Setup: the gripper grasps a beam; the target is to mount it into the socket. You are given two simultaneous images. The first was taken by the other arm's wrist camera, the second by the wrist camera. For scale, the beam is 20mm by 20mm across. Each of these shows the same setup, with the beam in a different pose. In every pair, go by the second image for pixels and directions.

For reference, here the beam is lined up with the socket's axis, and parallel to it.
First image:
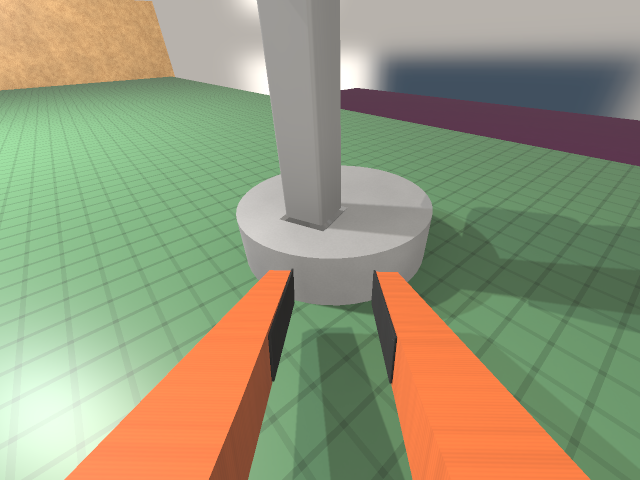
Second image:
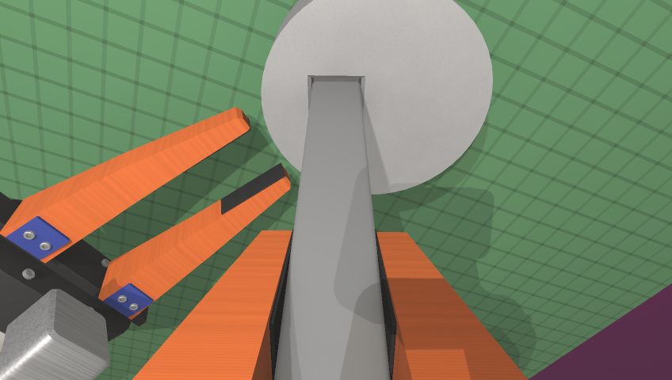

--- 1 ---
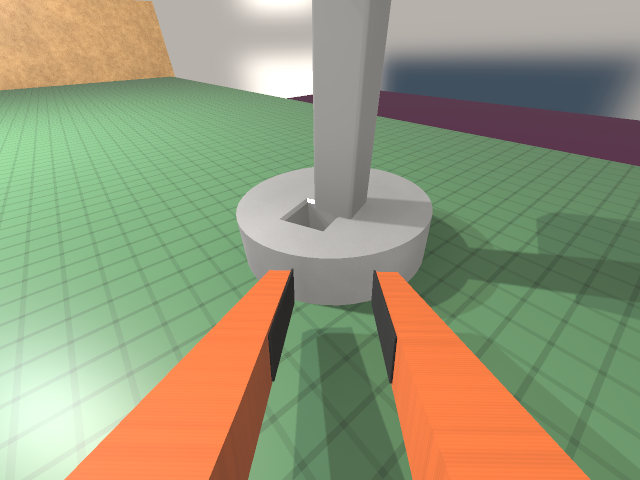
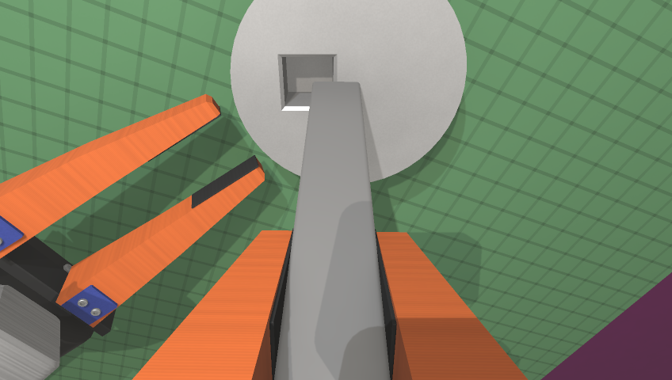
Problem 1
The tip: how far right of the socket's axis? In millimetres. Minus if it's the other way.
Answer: 11.7

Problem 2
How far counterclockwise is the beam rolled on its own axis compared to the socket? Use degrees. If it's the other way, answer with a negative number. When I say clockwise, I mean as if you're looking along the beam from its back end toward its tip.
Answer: 0.0

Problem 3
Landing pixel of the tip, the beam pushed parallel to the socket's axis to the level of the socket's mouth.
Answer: (335, 102)

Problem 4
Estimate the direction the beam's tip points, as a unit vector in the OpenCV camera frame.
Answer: [0.01, -0.63, 0.78]

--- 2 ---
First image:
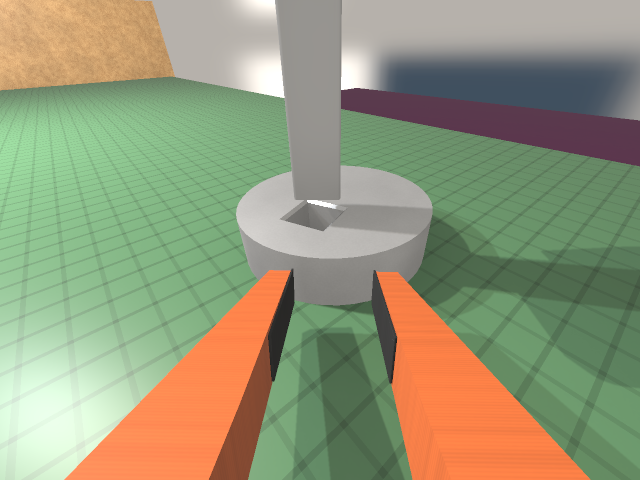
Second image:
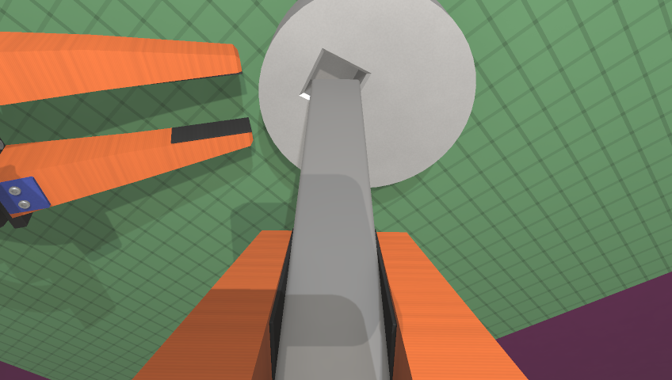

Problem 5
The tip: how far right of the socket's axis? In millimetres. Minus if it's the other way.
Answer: 0.5

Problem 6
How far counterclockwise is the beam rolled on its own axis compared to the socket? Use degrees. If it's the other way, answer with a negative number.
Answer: 26.6

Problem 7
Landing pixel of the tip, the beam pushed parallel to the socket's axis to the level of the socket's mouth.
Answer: (335, 90)

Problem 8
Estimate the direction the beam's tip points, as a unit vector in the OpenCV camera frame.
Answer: [0.01, -0.64, 0.77]

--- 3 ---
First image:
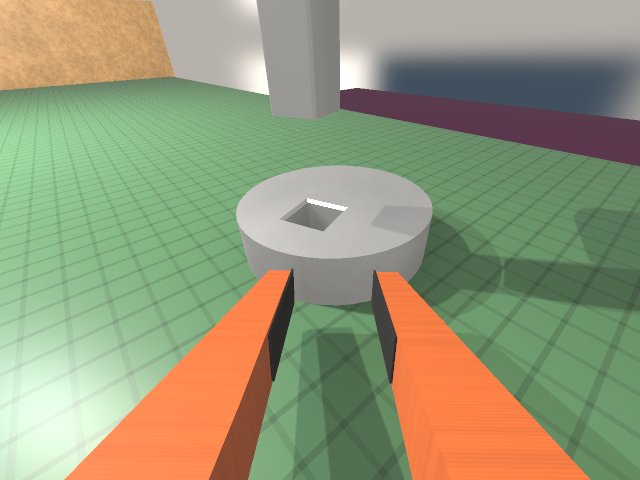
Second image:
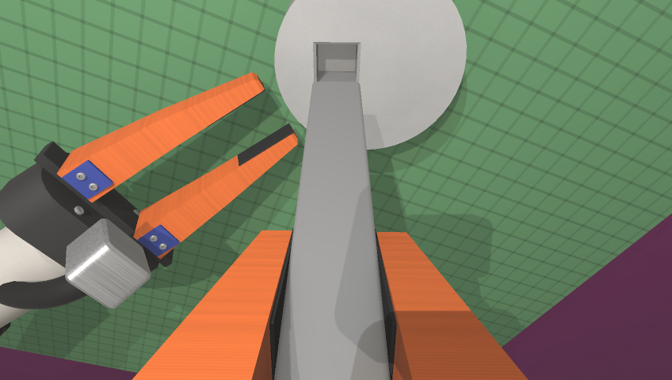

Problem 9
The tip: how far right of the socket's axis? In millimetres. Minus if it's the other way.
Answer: 0.0

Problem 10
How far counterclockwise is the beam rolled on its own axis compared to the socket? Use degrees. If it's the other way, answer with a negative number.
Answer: 0.0

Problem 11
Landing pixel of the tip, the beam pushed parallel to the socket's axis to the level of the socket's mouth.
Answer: (336, 65)

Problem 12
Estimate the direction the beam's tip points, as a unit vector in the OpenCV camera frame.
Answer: [0.01, -0.63, 0.78]

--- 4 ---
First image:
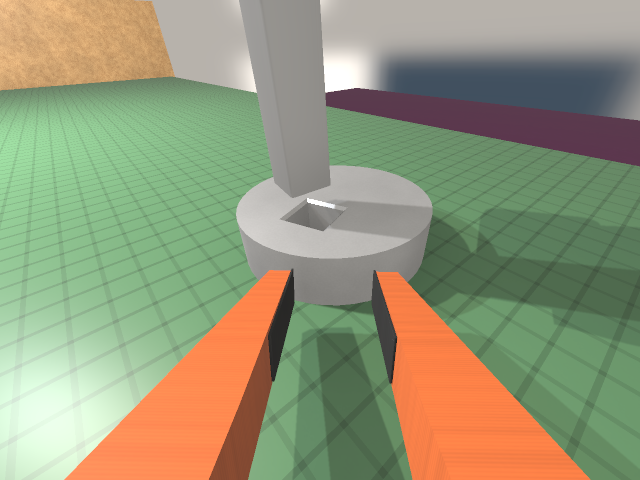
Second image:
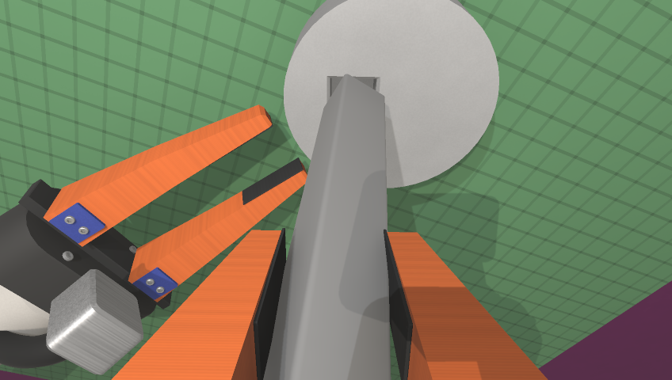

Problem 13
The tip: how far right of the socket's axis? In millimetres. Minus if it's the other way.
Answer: 0.4

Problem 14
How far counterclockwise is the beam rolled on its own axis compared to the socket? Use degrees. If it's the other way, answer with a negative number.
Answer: -29.5

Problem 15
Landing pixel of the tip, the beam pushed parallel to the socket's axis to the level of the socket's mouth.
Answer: (353, 89)

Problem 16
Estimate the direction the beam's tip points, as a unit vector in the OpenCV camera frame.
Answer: [0.09, -0.63, 0.77]

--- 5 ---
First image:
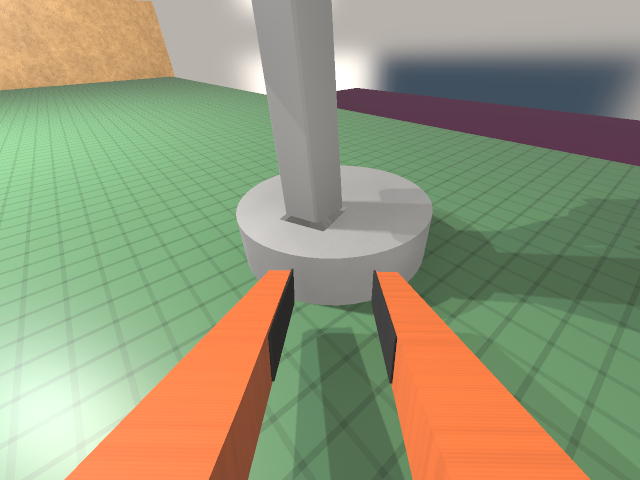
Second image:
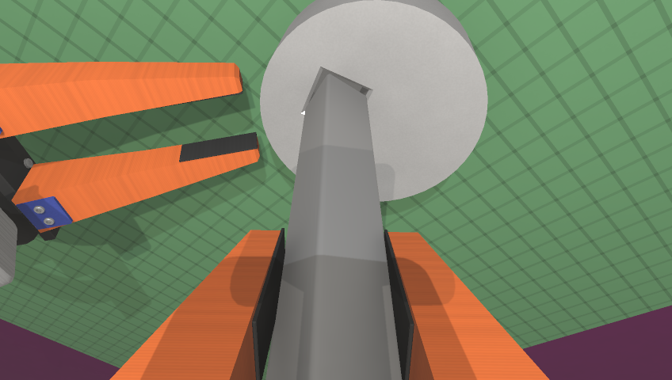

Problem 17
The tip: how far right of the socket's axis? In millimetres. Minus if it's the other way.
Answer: 0.0

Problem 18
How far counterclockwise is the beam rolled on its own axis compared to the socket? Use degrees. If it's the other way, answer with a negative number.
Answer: -9.4

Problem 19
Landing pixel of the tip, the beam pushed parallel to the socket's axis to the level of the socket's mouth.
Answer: (336, 102)

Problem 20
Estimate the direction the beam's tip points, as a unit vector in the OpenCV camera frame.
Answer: [0.01, -0.63, 0.78]
